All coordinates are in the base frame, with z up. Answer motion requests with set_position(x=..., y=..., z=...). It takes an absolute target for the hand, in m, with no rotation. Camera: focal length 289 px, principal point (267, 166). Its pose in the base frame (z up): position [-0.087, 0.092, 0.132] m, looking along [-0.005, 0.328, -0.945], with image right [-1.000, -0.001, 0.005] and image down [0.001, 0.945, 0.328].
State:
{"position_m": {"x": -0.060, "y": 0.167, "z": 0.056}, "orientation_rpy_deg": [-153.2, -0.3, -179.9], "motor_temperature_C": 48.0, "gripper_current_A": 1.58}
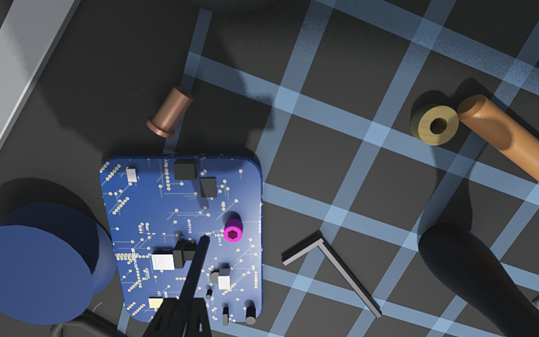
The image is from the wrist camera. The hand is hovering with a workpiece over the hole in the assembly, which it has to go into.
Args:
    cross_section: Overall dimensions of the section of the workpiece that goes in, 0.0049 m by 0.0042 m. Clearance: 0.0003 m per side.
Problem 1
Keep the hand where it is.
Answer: set_position(x=-0.060, y=0.167, z=0.056)

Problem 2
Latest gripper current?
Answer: 1.58 A
